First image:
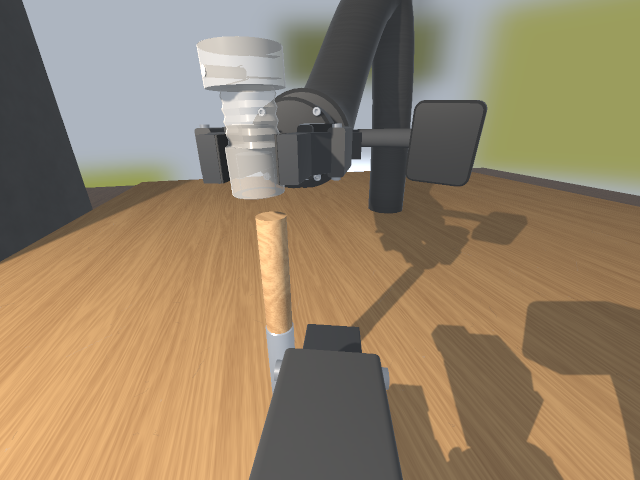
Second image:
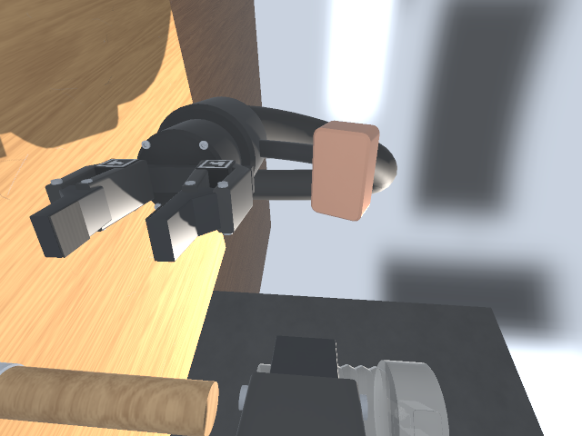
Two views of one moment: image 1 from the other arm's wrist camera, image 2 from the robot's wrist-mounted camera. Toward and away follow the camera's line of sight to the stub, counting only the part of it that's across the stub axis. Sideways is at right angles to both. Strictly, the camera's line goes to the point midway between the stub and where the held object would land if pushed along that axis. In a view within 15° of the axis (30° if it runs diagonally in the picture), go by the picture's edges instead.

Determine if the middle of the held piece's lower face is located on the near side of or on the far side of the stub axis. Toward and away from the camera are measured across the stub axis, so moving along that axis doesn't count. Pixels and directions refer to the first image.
Near side
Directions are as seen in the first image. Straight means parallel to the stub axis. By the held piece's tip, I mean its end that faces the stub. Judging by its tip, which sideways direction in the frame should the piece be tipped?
Left
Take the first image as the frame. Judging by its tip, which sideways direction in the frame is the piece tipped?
Right
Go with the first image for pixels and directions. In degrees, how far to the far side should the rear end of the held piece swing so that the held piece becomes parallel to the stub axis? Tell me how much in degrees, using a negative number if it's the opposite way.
1
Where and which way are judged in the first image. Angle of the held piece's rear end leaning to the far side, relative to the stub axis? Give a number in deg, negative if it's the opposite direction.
-1
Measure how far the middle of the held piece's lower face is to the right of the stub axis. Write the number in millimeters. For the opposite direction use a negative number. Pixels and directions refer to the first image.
-4.3
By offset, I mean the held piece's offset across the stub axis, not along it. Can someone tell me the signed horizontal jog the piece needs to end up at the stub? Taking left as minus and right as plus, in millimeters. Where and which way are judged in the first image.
+4.3 mm
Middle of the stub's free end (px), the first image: (271, 215)
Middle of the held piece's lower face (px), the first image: (259, 192)
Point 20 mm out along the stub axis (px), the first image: (267, 172)
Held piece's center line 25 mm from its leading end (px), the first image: (251, 130)
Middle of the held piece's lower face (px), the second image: (255, 402)
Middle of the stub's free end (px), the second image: (211, 408)
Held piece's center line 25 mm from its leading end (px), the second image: (336, 408)
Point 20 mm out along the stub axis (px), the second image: (279, 414)
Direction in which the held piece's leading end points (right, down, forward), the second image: [-1.00, -0.06, 0.03]
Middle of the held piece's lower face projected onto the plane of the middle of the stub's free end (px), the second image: (217, 399)
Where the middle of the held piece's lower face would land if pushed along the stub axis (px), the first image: (261, 219)
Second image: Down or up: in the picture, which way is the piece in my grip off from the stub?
up
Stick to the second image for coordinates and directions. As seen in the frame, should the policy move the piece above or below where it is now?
Below
